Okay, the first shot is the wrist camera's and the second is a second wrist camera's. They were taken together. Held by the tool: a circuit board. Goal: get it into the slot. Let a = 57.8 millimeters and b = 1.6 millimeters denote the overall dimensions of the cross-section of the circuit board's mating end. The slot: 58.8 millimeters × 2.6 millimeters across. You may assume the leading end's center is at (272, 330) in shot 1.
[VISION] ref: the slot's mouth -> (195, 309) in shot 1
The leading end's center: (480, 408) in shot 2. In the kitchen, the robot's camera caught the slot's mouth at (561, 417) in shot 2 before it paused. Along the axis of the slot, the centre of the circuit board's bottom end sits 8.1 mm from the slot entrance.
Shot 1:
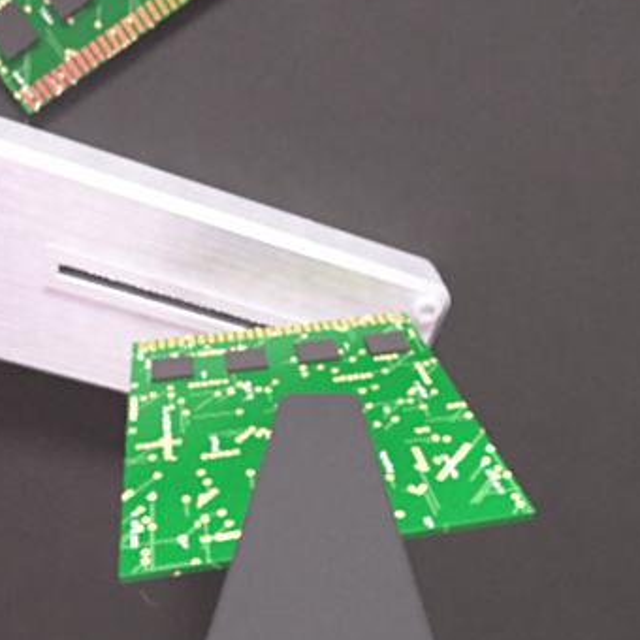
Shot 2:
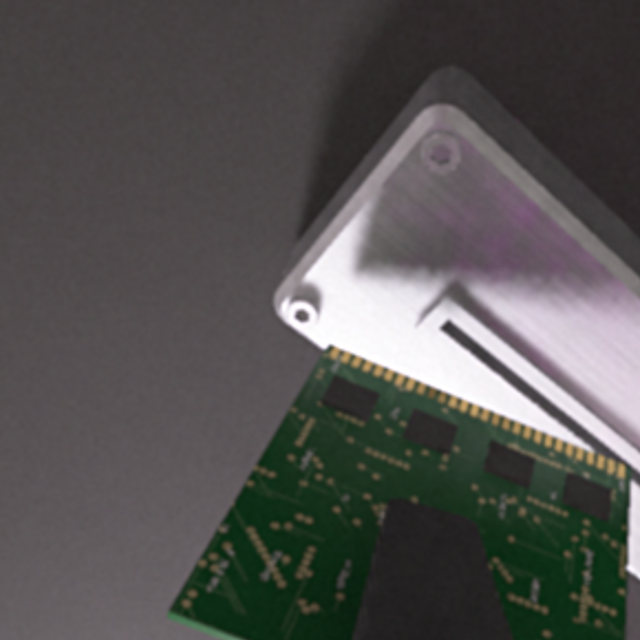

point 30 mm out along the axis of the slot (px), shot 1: (180, 374)
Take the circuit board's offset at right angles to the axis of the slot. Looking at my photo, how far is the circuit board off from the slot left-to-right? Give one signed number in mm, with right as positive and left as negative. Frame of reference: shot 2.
-15 mm
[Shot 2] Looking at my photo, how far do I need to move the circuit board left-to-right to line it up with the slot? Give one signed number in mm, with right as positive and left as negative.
+15 mm
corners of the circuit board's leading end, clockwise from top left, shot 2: (334, 343), (627, 465), (623, 472), (331, 351)
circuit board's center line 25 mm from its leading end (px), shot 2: (456, 495)
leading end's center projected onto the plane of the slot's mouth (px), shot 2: (483, 381)
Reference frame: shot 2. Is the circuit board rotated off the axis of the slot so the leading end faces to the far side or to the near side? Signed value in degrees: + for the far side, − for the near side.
5
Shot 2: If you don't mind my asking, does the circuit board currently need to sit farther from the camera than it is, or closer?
farther
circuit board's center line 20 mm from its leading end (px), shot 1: (286, 377)
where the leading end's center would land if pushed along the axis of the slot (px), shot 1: (272, 314)
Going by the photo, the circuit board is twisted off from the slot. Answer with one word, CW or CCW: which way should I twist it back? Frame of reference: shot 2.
CW
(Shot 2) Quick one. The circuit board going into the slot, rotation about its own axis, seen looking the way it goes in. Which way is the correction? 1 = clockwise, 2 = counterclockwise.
1
